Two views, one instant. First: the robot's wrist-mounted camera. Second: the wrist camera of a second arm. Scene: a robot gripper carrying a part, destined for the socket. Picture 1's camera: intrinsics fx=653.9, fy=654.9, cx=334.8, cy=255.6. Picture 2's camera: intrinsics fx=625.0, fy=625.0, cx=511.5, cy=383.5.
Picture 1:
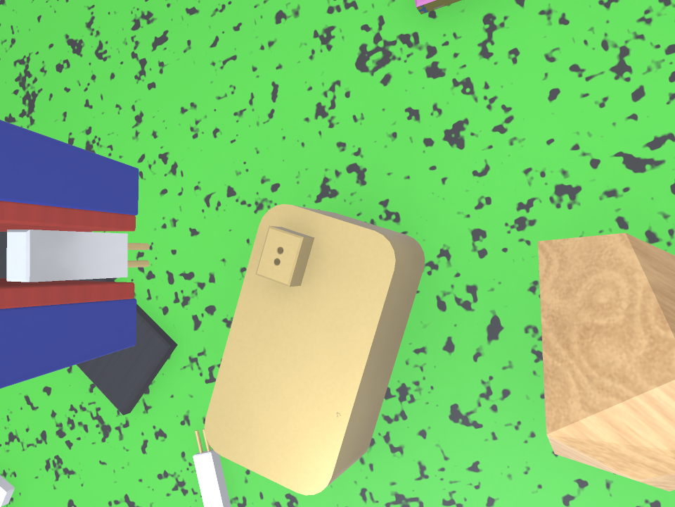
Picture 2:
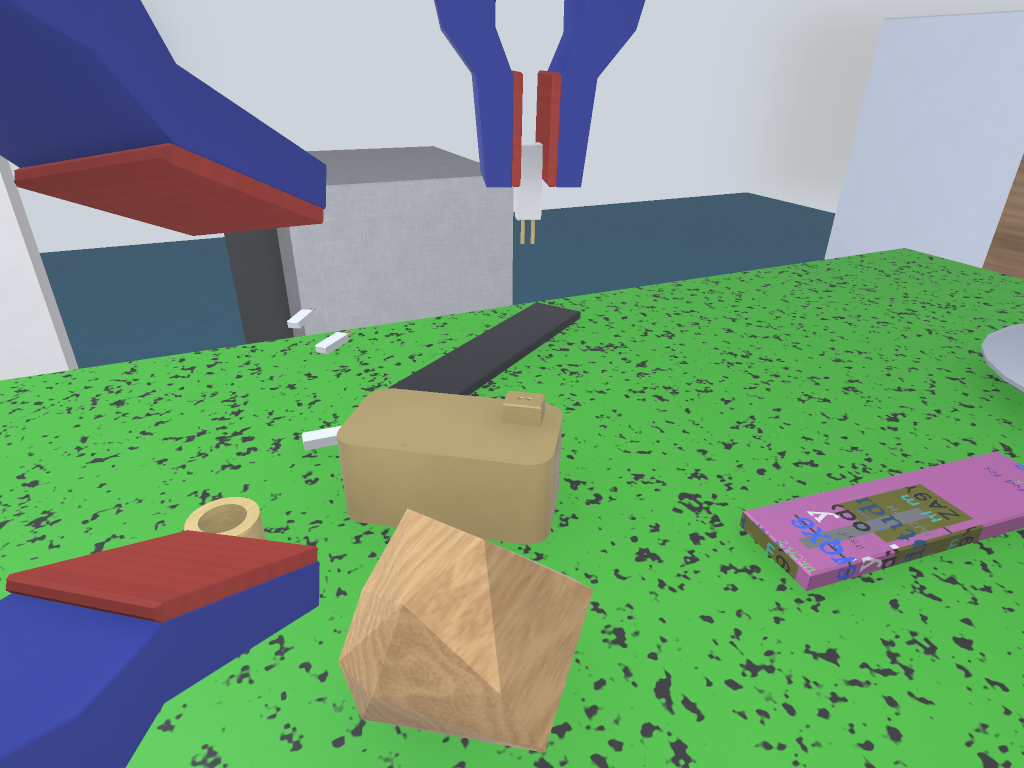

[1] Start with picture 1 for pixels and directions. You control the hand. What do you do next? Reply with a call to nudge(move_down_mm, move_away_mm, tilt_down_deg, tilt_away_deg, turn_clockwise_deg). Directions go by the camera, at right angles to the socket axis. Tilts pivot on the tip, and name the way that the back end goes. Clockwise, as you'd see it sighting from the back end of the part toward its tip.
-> nudge(0.0, 0.0, 0, -1, 17)
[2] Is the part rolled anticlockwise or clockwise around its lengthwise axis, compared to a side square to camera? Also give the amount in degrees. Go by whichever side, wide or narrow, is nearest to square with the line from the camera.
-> clockwise, 1°
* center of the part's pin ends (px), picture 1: (146, 255)
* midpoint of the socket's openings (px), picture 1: (278, 256)
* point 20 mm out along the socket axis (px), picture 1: (230, 255)
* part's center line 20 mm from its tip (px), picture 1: (41, 255)
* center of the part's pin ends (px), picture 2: (527, 243)
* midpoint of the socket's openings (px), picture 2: (524, 398)
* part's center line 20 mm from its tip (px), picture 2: (528, 160)
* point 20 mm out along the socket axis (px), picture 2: (525, 333)
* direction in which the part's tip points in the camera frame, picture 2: [0.00, 0.89, 0.45]
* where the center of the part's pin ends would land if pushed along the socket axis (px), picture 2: (524, 398)
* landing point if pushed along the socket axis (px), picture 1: (278, 256)
